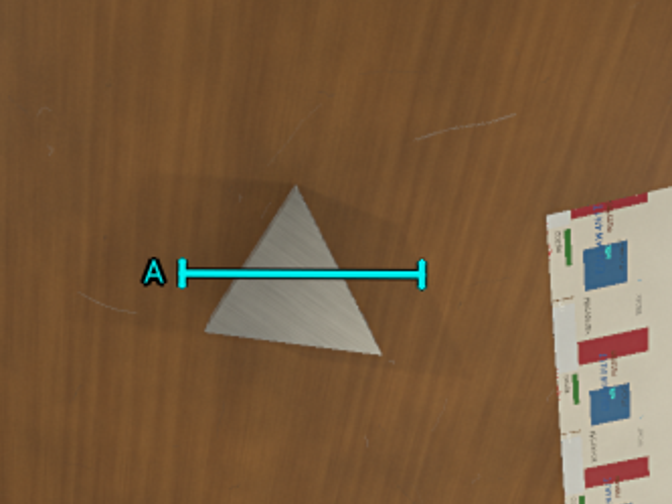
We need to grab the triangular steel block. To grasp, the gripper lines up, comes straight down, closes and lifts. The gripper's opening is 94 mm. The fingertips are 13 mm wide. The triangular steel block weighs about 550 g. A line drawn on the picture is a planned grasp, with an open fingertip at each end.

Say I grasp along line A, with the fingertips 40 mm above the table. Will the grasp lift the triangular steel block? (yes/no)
no
